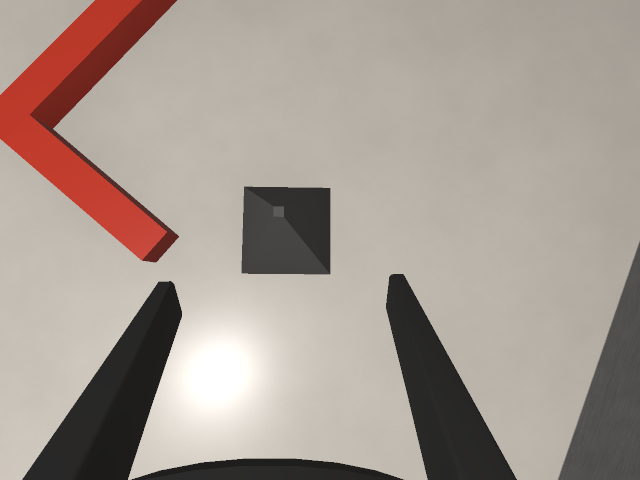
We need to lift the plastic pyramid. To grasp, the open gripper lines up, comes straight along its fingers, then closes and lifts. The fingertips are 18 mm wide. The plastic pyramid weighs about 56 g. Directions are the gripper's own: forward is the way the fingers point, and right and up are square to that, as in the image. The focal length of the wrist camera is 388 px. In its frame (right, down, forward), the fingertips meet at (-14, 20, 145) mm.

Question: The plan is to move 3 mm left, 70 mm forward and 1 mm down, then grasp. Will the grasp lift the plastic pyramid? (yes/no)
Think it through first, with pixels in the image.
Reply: Open fingertips: (208, 207) and (357, 203)
Their height above the table: 32 mm
Way in: clear.
The fingers overlap it by 28 mm from their tips.
Width at the pads: 30 mm
Once gripped, the pads press on it about 20° from head-on.
Weight: about 56 g
Center of mass: (284, 226)
The pads can hold that.
Answer: yes
